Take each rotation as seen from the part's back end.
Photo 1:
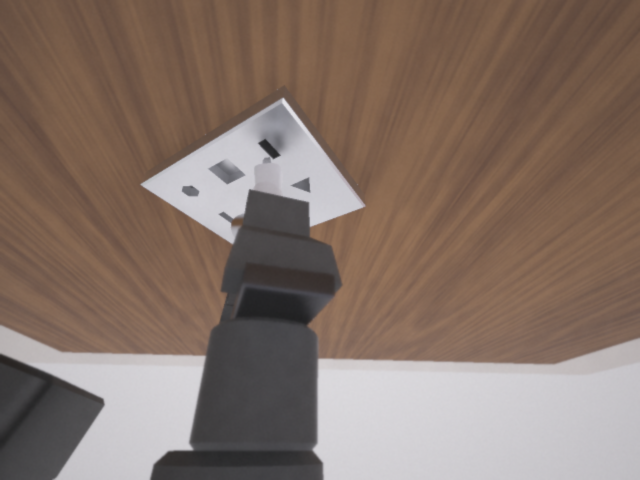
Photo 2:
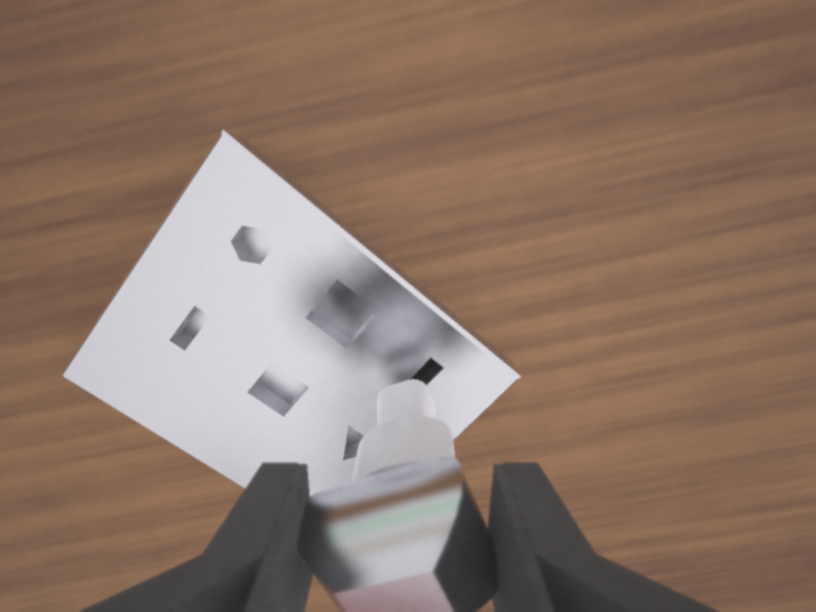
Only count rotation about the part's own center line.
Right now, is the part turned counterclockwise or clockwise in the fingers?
Counterclockwise

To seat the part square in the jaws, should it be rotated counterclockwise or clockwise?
Clockwise
